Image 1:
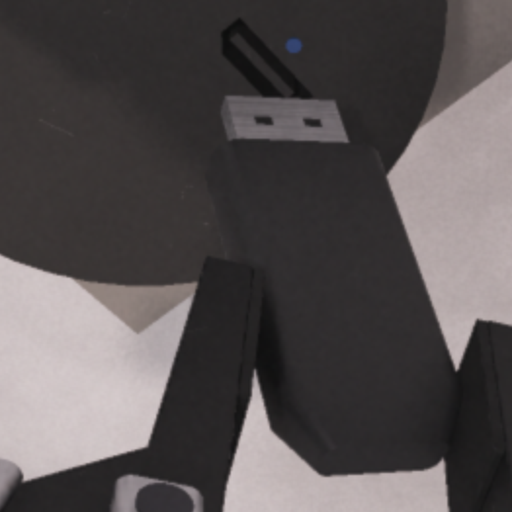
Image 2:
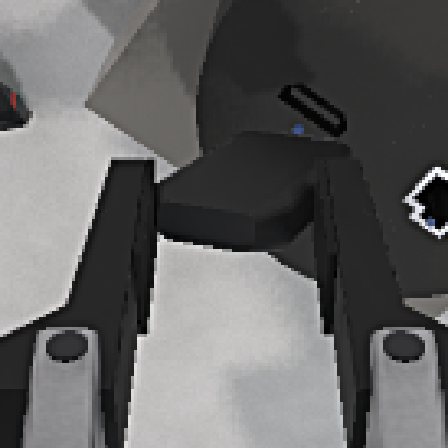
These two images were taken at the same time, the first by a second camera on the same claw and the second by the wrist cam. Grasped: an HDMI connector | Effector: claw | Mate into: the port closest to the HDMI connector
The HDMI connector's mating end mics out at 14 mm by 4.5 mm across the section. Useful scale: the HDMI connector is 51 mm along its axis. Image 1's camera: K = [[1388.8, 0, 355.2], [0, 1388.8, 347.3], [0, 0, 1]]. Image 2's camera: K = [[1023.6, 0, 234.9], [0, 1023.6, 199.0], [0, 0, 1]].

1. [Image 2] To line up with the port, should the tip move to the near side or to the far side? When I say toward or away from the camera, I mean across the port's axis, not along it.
Near side
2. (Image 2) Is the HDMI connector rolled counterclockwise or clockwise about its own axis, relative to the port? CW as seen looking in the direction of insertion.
Counterclockwise
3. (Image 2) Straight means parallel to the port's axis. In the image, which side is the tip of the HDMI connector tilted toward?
Right
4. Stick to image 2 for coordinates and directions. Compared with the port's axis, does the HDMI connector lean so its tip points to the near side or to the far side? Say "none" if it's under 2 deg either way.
Far side
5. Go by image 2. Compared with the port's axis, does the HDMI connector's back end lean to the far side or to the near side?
Near side
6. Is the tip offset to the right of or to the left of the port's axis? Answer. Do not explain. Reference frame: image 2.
Left
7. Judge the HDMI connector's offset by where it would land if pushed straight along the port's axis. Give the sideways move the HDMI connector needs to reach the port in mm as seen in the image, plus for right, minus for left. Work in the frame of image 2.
+1.4 mm
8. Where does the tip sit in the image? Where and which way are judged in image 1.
(275, 110)
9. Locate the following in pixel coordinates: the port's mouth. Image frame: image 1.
(262, 69)
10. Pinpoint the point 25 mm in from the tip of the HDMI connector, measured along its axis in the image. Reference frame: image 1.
(323, 266)
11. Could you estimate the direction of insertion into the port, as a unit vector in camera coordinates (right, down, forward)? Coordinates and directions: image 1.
[-0.05, -0.61, 0.79]
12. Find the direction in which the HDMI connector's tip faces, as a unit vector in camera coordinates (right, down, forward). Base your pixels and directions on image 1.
[-0.25, -0.80, 0.55]
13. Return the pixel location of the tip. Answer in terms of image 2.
(307, 147)
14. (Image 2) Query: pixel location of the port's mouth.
(315, 108)
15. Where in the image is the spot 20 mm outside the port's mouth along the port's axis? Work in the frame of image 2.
(315, 157)
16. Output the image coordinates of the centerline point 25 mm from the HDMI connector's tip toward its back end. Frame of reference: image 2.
(264, 180)
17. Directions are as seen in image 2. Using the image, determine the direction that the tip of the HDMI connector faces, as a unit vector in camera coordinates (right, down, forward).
[0.33, -0.25, 0.91]
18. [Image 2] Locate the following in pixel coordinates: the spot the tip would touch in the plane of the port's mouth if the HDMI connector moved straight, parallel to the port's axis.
(308, 115)
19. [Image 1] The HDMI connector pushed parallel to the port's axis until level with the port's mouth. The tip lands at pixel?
(275, 61)
